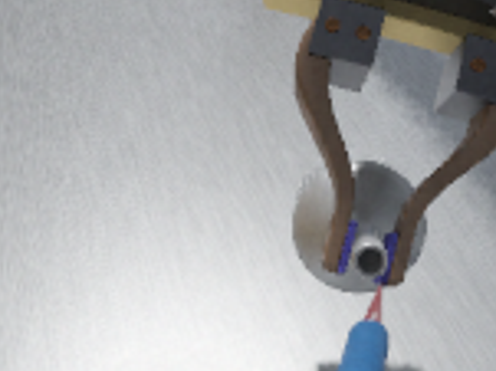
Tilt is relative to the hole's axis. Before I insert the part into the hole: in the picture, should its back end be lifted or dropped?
Lifted
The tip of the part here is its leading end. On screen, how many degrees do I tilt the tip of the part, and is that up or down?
2°, down
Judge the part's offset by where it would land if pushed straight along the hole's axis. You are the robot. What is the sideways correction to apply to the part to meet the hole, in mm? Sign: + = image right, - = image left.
-2.3 mm
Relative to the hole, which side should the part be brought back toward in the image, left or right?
Left
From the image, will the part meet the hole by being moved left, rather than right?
Yes
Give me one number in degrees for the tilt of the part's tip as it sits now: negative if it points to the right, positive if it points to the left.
-8°
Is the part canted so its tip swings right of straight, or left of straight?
Right
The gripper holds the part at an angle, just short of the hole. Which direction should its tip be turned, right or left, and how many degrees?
Left, 8 degrees
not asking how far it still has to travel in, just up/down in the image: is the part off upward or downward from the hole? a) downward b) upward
a
